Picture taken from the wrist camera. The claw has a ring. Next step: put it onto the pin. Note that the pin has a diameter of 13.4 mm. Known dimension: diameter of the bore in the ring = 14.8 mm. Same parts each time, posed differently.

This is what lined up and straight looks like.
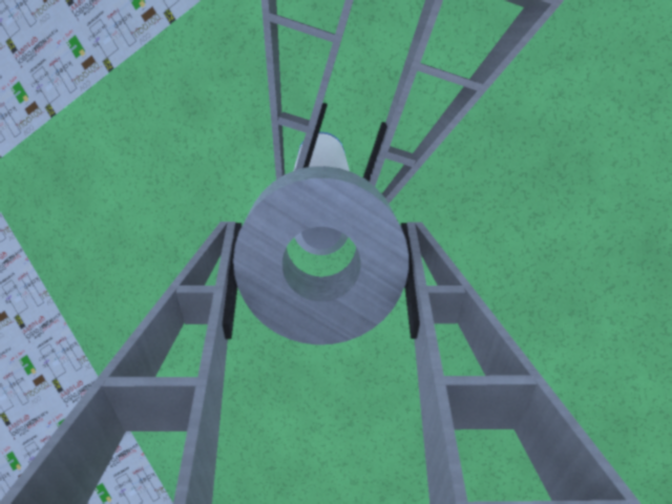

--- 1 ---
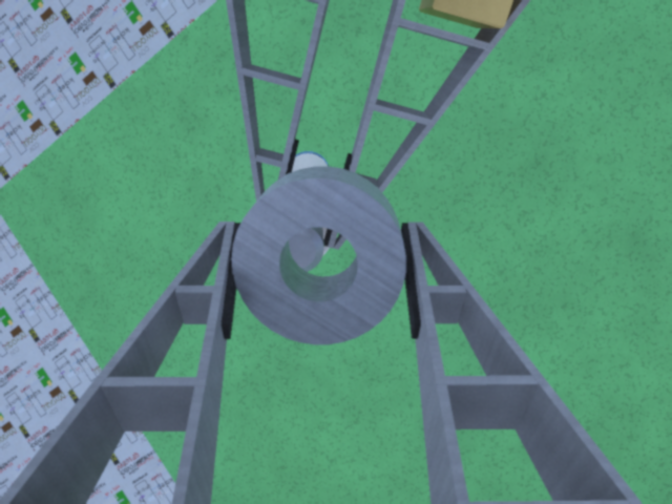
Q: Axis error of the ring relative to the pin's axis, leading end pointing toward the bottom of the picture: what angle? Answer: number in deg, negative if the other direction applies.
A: 0
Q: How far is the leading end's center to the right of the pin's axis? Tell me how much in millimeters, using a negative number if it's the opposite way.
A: 7
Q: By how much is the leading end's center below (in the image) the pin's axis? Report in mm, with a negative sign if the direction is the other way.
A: -10
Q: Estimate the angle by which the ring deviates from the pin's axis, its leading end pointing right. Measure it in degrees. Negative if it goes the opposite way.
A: 4
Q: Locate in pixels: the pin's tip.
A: (298, 251)
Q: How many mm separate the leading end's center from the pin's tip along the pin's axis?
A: 30 mm
